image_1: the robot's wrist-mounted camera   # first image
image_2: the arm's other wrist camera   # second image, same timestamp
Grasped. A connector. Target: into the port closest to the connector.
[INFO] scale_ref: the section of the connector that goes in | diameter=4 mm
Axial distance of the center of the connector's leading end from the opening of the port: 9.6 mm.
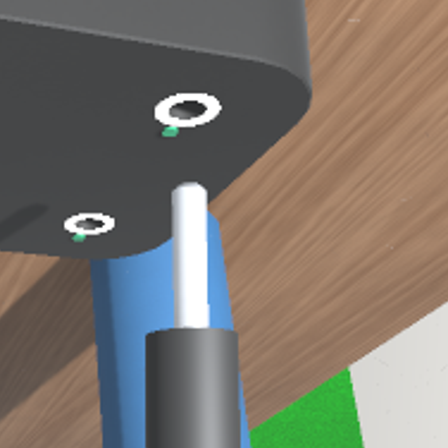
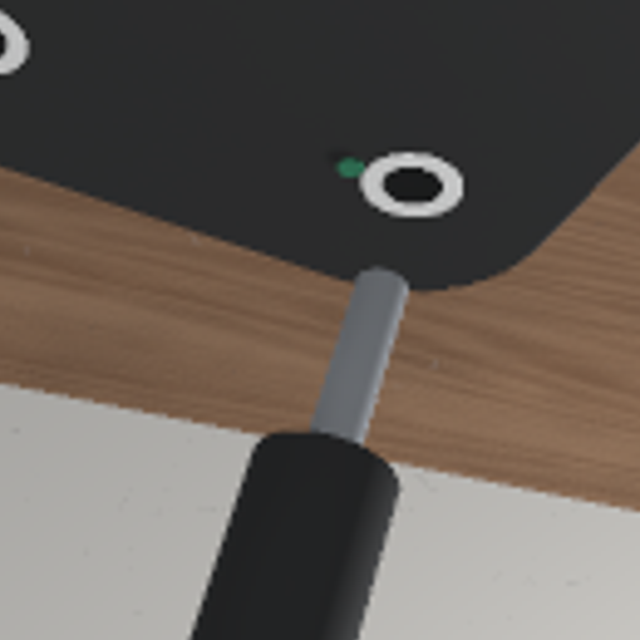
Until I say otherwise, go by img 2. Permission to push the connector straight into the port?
Not yet. Swing the connector's rear end 6.4 degrees right, pivoting on its tip. Shift the connector 1.0 mm right. Then push it straight in.
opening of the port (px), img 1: x=187, y=110
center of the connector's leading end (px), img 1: x=188, y=186
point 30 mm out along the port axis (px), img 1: x=198, y=349
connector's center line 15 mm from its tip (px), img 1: x=190, y=310
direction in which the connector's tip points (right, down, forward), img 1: [0.01, -0.99, 0.14]
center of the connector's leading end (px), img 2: x=384, y=279
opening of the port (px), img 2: x=412, y=185
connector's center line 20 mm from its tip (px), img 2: x=317, y=495
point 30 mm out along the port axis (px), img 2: x=361, y=512
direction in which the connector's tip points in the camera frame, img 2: [0.37, -0.82, 0.44]
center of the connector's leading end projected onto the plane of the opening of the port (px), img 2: x=399, y=183
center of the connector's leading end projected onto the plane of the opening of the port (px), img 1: x=185, y=114
